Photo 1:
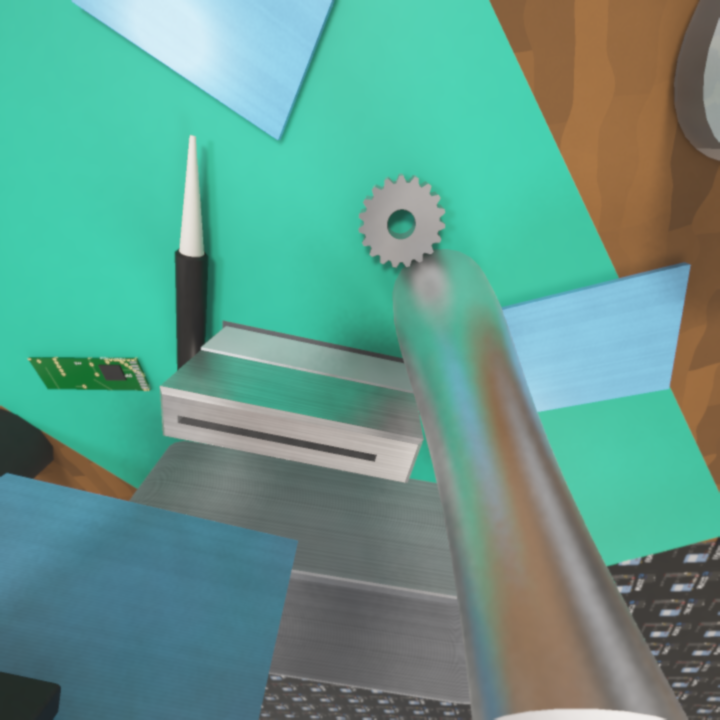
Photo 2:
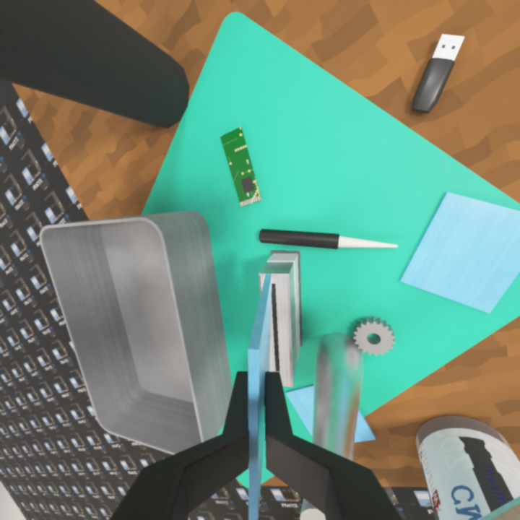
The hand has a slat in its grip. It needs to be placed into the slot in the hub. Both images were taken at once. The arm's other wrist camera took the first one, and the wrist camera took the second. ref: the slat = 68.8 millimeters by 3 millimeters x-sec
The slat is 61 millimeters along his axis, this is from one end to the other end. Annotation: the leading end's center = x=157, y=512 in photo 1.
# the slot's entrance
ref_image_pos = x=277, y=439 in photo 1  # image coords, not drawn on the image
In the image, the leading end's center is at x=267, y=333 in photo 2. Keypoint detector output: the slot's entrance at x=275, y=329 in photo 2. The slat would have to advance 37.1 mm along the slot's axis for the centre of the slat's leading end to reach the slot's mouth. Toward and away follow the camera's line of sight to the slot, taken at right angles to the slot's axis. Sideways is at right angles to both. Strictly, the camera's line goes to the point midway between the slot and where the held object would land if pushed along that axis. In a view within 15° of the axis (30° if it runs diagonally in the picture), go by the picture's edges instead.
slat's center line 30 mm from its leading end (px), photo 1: x=47, y=654
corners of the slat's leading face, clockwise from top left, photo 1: x=7, y=472, x=298, y=540, x=295, y=549, x=8, y=483
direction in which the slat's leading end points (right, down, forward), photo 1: [0.01, -0.32, 0.95]
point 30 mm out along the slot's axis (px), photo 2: x=266, y=356
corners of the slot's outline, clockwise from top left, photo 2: x=270, y=283, x=275, y=283, x=279, y=371, x=275, y=371
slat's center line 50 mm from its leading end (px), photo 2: x=257, y=415
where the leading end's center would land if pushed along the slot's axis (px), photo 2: x=278, y=304
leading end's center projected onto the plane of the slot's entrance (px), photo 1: x=221, y=420

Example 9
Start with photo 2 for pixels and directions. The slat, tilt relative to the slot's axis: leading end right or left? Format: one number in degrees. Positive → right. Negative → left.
-8

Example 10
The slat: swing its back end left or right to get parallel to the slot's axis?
left

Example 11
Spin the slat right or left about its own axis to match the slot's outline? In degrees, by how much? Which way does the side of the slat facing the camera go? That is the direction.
left, 4°

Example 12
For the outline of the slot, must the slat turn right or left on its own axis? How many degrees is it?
left, 4°

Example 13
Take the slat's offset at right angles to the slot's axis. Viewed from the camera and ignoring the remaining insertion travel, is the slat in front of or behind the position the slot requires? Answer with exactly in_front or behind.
in_front

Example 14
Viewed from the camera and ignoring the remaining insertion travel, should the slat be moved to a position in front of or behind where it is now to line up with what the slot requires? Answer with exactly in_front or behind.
behind

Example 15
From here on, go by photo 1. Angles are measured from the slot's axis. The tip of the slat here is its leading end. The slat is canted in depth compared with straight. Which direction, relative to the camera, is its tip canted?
Away from the camera
